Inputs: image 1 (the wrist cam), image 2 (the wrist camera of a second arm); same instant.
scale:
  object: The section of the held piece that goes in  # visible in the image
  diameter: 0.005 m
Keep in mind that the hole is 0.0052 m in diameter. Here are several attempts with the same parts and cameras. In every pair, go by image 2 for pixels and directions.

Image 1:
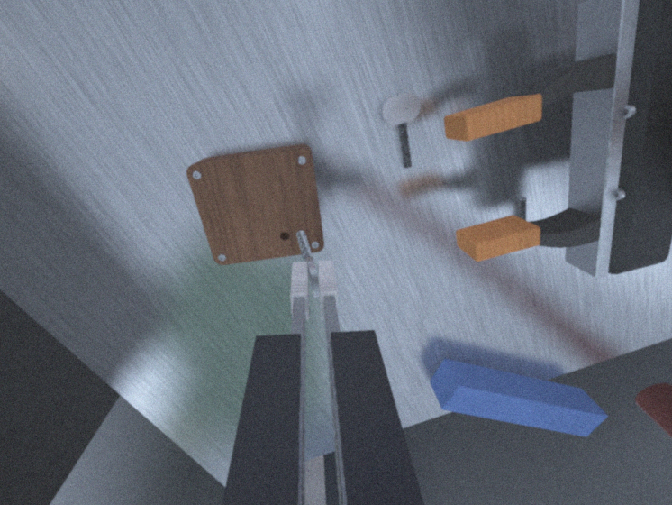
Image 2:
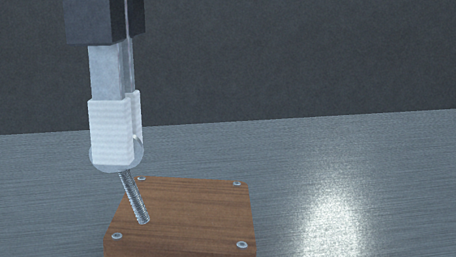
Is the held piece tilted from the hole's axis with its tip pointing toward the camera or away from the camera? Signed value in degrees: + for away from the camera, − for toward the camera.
6
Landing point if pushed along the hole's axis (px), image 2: (144, 230)
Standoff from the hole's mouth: 4 mm

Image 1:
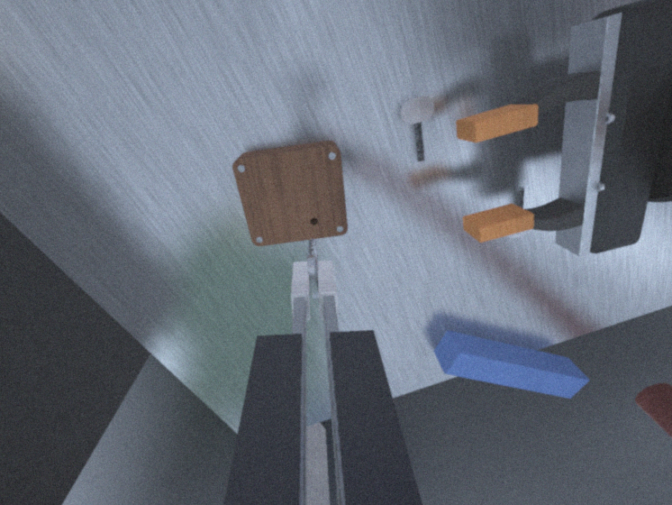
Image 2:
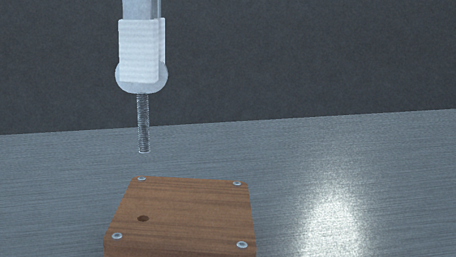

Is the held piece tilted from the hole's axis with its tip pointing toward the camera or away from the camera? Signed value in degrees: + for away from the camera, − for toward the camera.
-1
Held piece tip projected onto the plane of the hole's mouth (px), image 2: (145, 216)
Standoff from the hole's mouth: 30 mm

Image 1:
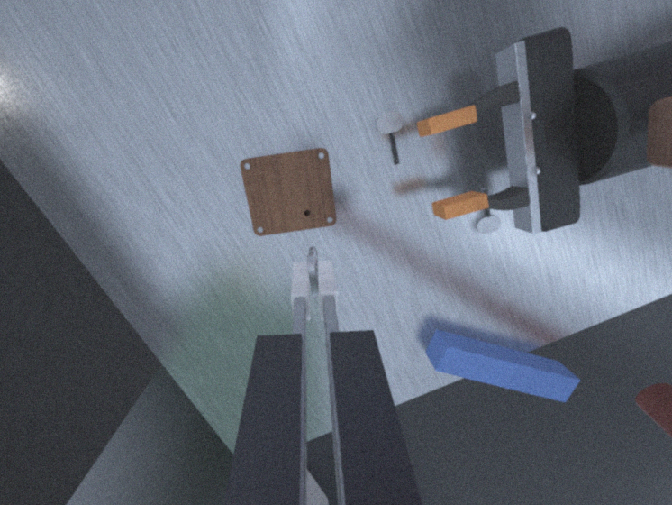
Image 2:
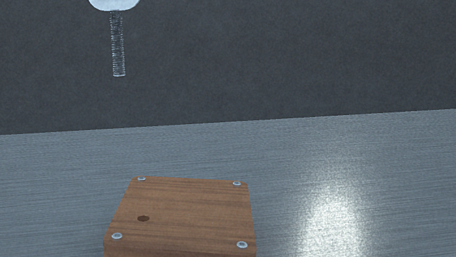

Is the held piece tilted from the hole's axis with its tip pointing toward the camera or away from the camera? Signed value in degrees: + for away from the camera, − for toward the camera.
-1
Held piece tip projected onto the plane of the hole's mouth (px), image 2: (123, 219)
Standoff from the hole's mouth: 63 mm
